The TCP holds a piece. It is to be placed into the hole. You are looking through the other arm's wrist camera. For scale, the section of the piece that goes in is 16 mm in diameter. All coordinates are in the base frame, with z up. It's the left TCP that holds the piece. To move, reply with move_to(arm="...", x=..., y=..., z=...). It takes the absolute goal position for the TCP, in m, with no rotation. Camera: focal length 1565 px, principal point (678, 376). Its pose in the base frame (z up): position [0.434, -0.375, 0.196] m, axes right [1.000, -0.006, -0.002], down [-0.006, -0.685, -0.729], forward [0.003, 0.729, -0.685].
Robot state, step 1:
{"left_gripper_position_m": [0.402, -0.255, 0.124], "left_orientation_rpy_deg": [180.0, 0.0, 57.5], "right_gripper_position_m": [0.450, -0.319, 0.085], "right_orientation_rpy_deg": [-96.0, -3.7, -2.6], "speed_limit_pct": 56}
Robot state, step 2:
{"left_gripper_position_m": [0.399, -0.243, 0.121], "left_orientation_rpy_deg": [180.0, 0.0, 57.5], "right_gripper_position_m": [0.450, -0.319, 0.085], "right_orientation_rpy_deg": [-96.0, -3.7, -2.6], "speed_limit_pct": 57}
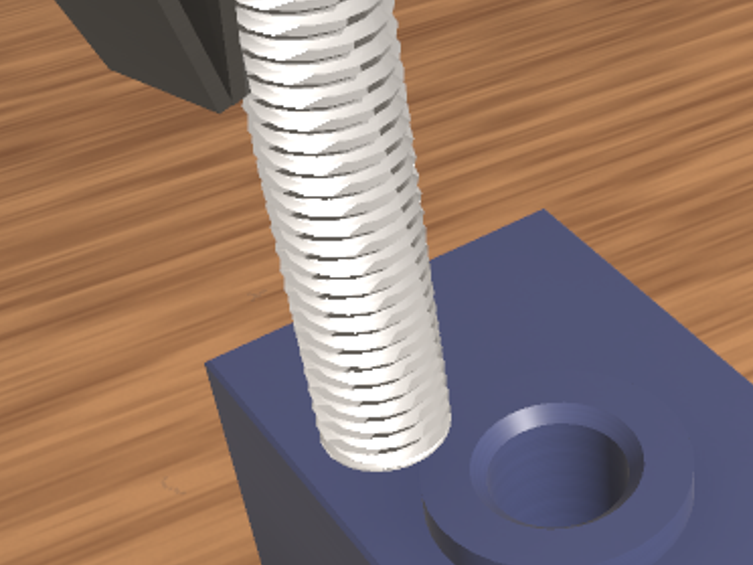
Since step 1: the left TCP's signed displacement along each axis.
[-0.003, 0.012, -0.003]
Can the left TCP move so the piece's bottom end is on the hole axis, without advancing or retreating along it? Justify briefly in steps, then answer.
Now at [0.399, -0.243, 0.121]
Move by [0.020, 0.000, 0.000]
x: 0.399 + 0.020 = 0.419
y: -0.243 + 0.000 = -0.243
z: 0.121 + 0.000 = 0.121
=> move_to(arm="left", x=0.419, y=-0.243, z=0.121)
